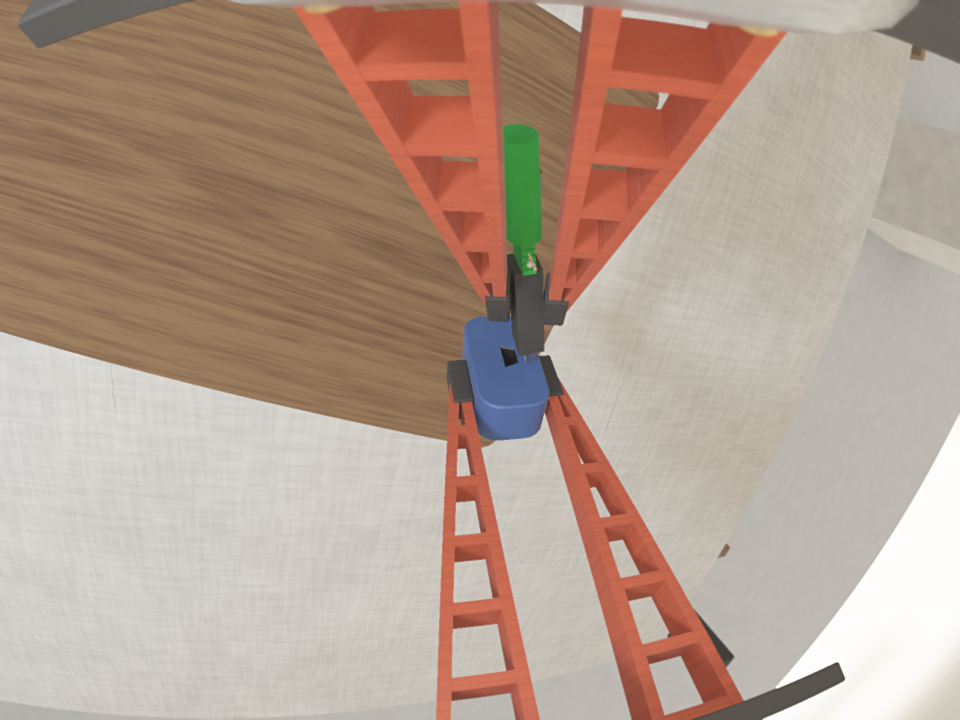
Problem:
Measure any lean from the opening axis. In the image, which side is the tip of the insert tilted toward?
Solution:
Right

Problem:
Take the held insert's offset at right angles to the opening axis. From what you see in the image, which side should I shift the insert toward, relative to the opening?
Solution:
The left

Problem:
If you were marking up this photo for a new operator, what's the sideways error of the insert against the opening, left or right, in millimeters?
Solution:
Right, 6.0 mm

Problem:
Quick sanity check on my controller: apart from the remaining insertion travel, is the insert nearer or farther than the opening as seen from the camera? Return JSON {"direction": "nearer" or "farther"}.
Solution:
{"direction": "farther"}

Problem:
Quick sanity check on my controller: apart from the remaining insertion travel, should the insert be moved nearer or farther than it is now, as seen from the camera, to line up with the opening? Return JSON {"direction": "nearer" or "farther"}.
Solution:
{"direction": "nearer"}

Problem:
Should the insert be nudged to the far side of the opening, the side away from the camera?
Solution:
No

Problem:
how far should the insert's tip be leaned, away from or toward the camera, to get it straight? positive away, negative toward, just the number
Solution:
-3.1°

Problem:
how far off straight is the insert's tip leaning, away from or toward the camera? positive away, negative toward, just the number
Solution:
+3.1°

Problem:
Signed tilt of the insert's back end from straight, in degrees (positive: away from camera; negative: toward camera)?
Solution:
-3.1°
